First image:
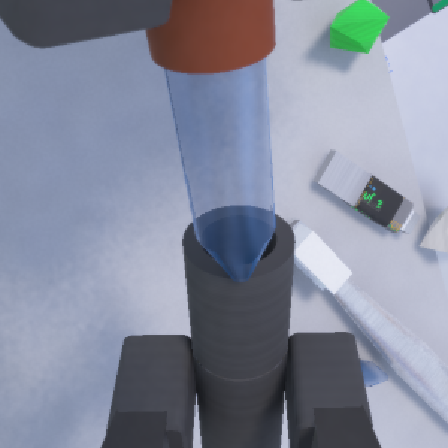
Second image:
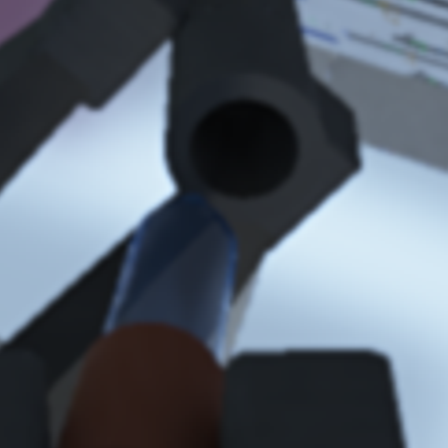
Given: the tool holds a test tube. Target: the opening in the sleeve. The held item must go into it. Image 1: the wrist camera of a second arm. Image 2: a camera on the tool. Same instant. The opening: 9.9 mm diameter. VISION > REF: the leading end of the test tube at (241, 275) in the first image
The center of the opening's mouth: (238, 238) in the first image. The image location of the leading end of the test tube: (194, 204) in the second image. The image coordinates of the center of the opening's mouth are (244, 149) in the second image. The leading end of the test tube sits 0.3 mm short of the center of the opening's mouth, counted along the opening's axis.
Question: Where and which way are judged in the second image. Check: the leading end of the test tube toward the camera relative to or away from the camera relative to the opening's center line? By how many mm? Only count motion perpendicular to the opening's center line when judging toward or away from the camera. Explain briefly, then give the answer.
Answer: The second image: leading end at (194, 204), opening at (244, 149)
The first image: leading end at (241, 275), opening at (238, 238)
Let g be the gap along the axis, d the offset away from the second image's camera, and s the offset to the right in the second image
s ≈ -4.6 mm
In the second image it looks 4.7 mm out along the axis: 0.42 g + 0.91 d + 0.04 s = 4.7
In the first image it looks -4.4 mm out along the axis: 0.76 g - 0.47 d + 0.44 s = -4.4
Solving: g = 0.1 mm, d = 5.3 mm
Final answer: Away, 5.3 mm
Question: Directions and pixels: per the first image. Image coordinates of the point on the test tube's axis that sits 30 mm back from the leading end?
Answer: (211, 29)
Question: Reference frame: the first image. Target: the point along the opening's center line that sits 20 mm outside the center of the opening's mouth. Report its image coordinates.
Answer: (237, 96)
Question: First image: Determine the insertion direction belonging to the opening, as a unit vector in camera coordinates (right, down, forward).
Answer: [-0.01, 0.81, 0.58]
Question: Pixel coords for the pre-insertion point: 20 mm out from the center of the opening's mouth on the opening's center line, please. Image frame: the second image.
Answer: (252, 262)
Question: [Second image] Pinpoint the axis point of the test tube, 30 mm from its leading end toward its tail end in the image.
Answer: (151, 400)
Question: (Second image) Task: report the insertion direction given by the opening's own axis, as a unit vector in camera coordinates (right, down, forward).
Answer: [0.04, -0.33, 0.94]
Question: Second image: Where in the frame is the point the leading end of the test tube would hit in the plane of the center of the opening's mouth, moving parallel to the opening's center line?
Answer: (194, 203)
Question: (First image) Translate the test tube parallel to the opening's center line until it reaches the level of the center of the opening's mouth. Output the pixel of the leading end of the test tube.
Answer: (241, 277)
